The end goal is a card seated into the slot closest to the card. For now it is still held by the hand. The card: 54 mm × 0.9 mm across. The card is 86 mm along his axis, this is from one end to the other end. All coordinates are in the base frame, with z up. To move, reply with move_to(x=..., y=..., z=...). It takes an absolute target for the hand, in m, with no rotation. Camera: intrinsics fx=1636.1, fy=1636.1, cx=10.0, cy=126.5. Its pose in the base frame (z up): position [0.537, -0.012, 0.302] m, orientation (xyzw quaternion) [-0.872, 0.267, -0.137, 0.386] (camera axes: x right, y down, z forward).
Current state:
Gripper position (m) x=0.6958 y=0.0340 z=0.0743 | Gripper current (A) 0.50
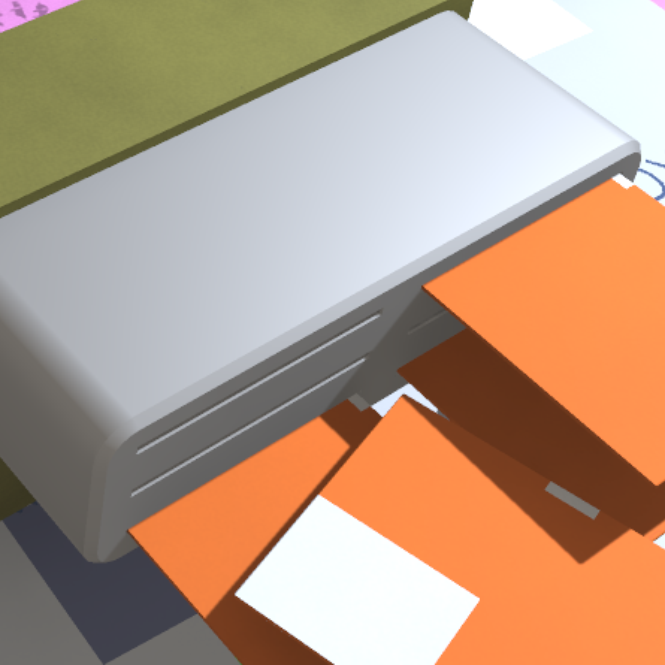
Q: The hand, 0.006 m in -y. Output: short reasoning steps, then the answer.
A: Now at x=0.6958 y=0.0340 z=0.0743
Move by x=0.0000 y=-0.0060 z=0.0000
x: 0.6958 + 0.0000 = 0.6958
y: 0.0340 - 0.0060 = 0.0280
z: 0.0743 + 0.0000 = 0.0743
Answer: move_to(x=0.6958, y=0.0280, z=0.0743)
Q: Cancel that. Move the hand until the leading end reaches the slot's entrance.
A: move_to(x=0.6950, y=0.0503, z=0.0760)
